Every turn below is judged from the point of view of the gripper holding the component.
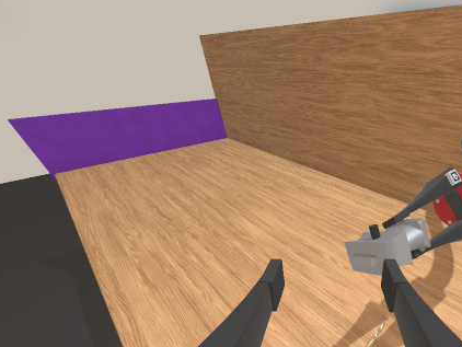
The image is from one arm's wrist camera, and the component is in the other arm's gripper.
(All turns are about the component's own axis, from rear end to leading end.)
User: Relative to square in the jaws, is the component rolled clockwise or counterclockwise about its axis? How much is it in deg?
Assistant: counterclockwise, 19°

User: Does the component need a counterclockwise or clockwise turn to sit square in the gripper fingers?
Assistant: clockwise

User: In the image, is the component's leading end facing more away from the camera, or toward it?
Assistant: toward
